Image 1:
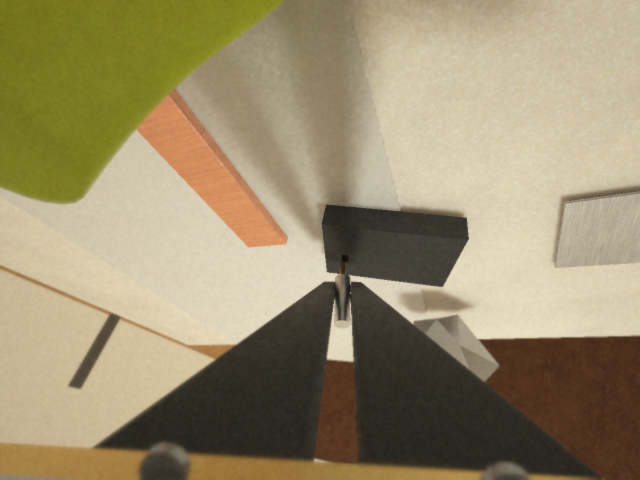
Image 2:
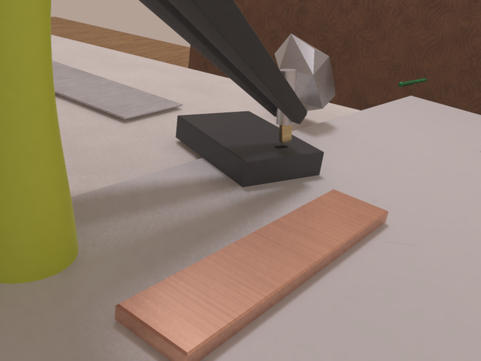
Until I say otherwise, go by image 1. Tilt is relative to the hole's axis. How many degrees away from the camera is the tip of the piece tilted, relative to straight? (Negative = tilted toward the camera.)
4.8°

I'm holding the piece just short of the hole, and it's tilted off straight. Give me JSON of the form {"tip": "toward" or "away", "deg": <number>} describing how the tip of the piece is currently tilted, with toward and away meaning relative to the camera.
{"tip": "away", "deg": 4.8}

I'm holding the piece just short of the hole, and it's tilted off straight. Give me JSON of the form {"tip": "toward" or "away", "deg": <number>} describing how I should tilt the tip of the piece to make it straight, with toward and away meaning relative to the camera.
{"tip": "toward", "deg": 4.8}

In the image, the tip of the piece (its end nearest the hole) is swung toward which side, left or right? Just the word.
left

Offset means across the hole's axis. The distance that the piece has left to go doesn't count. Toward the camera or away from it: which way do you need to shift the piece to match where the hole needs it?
Toward
